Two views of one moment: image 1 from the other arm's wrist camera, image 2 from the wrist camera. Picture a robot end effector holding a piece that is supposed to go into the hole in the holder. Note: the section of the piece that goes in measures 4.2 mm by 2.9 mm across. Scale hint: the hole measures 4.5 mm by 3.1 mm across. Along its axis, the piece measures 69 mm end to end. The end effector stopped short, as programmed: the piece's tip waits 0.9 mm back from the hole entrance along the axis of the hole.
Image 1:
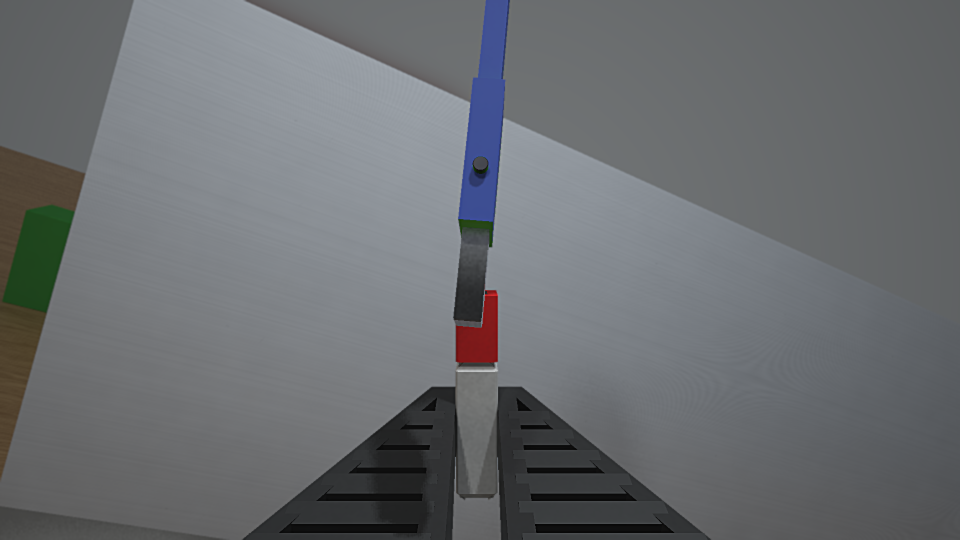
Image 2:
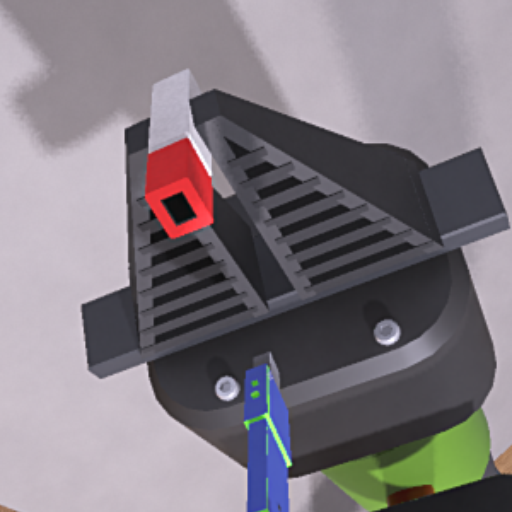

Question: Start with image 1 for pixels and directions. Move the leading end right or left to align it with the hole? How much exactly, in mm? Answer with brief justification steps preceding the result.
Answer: Leading end at (467, 323), hole at (476, 292)
Gap along the axis ≈ 0.9 mm
Pushed straight in, it lands at (467, 332)
Its miss has a component of 8.3 px left
Scale that way ≈ 7.31 px/mm
Offset = 8.3 / 7.31 = 1.1 mm
So: right, 1.1 mm
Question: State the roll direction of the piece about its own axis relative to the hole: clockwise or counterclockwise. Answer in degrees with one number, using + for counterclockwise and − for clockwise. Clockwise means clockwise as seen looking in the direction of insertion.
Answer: -2
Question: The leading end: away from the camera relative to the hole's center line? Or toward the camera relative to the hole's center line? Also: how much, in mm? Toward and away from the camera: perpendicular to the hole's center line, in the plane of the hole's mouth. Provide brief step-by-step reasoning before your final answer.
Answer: Image 1: leading end at (467, 323), hole at (476, 292)
Image 2: leading end at (266, 364), hole at (179, 209)
Let g be the gap along the axis, d the offset away from image 1's camera, and s the offset to the right in image 1
s ≈ -1.1 mm
In image 1 it looks -3.2 mm out along the axis: 0.99 g + 0.12 d = -3.2
In image 2 it looks 24.9 mm out along the axis: 0.56 g - 0.72 d - 0.4 s = 24.9
Solving: g = 0.8 mm, d = -33.3 mm
So: toward, 33.3 mm
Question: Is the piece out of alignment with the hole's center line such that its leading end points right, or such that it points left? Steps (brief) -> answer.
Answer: Leading end at (467, 323)
30 mm back along its center line: (491, 74)
If it were straight, that would be at (467, 27)
The difference has a component of 25.2 px right
At about 9.11 px/mm, that's 25.2 / 9.11 = 2.8 mm
Its back end leans asin(2.8 / 30) = 5° that way, so its leading end points left
So: left
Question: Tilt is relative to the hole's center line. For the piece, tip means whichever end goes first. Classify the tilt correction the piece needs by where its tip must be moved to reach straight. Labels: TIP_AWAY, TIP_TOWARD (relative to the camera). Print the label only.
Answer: TIP_AWAY
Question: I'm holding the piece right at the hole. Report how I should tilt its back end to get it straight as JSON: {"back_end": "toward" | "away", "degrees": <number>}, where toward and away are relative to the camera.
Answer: {"back_end": "toward", "degrees": 19}
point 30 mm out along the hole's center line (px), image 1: (476, 112)
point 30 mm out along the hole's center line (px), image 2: (175, 354)
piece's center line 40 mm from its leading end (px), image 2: (269, 498)
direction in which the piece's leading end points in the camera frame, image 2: [-0.01, -0.44, 0.90]
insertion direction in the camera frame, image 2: [-0.06, -0.71, 0.70]
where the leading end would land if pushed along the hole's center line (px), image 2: (266, 361)
